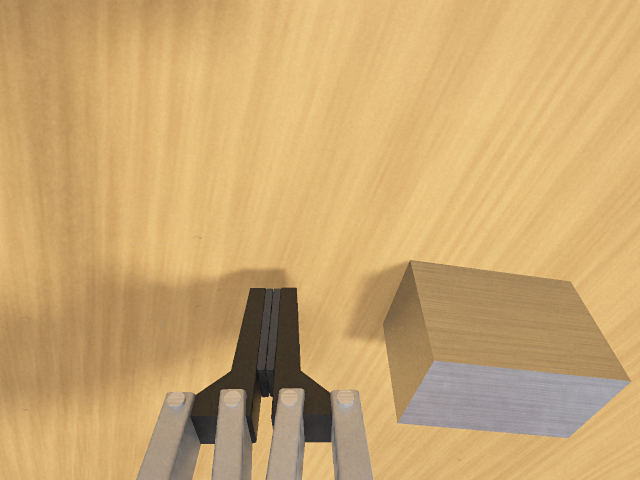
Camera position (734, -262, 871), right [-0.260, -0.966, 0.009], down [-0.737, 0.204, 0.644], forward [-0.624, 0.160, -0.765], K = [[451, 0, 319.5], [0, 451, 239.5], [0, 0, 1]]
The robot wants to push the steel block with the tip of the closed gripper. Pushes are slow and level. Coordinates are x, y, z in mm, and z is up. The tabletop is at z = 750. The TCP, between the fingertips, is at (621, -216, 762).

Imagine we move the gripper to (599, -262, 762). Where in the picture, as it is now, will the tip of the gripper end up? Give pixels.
(411, 319)

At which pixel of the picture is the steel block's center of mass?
(488, 348)

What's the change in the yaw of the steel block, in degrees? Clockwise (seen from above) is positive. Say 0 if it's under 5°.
0
